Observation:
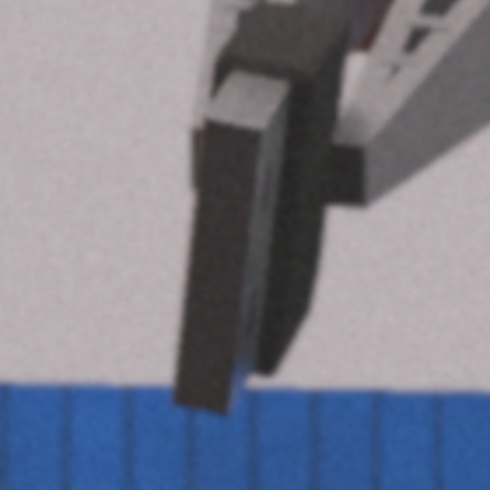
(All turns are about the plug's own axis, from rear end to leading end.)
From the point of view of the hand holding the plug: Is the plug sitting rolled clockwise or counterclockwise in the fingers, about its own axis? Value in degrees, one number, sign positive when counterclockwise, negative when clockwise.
6.3
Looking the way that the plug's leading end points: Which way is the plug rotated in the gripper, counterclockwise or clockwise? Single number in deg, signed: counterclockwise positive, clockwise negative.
6.3
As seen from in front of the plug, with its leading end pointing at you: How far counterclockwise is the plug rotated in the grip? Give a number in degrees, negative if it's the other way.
-6.3
